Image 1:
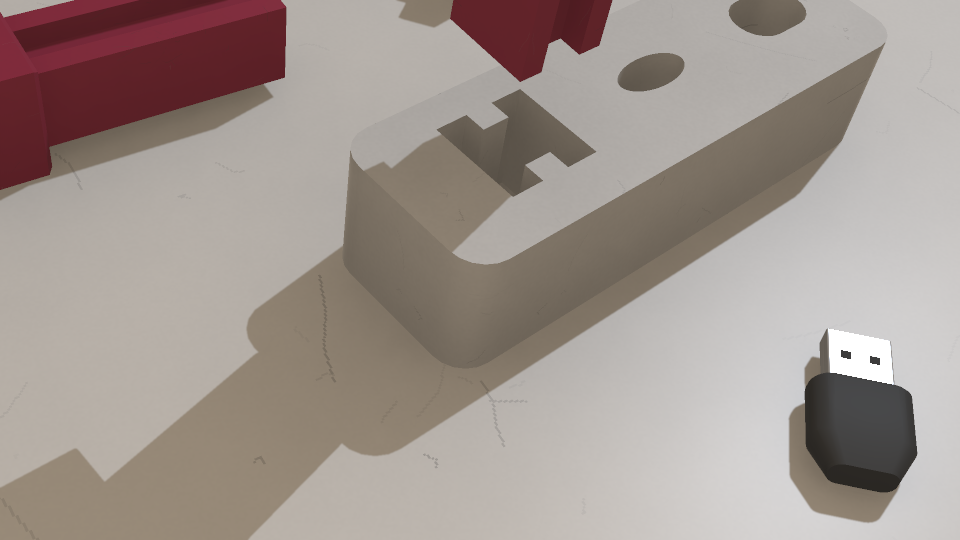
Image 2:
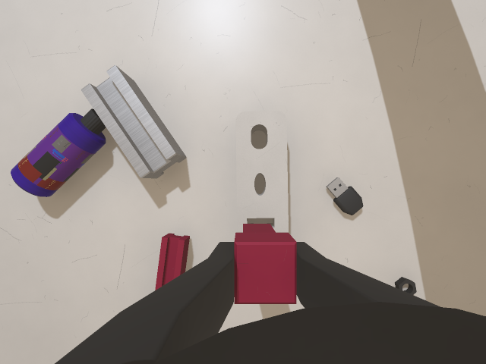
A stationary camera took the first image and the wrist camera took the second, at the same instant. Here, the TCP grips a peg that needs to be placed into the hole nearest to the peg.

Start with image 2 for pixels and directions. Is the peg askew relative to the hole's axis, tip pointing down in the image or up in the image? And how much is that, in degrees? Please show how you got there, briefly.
Tip at (256, 237)
50 mm back along its center line: (261, 257)
If it were straight, that would be at (256, 257)
The difference has a component of 0.3 px down in the image
At about 2.09 px/mm, that's 0.3 / 2.09 = 0.1 mm
Its tail end leans asin(0.1 / 50) = 0° that way
So: 0°
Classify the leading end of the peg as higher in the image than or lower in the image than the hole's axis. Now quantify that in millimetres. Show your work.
Tip at (256, 237), hole at (260, 231)
Gap along the axis ≈ 21.5 mm
Pushed straight in, it lands at (256, 231)
Its miss has a component of 0.5 px up in the image
Scale that way ≈ 1.36 px/mm
Offset = 0.5 / 1.36 = 0.4 mm
So: 0.4 mm higher
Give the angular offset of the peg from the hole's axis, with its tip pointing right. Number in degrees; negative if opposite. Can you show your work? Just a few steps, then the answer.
Tip at (256, 237)
50 mm back along its center line: (261, 257)
If it were straight, that would be at (256, 257)
The difference has a component of 4.8 px right
At about 2.09 px/mm, that's 4.8 / 2.09 = 2.3 mm
Its tail end leans asin(2.3 / 50) = 3° that way, so its tip points left
So: -3
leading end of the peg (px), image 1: (524, 32)
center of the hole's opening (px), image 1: (516, 140)
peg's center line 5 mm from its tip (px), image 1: (530, 8)
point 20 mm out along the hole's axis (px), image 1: (534, 50)
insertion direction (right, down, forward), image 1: [-0.13, 0.67, 0.73]
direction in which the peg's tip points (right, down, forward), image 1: [-0.16, 0.64, 0.75]
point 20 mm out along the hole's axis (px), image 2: (261, 237)
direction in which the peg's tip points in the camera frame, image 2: [0.00, 0.00, 1.00]
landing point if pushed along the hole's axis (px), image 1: (506, 129)
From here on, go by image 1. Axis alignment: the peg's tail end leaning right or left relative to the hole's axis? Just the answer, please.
right
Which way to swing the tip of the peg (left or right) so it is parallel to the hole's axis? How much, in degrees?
2° right
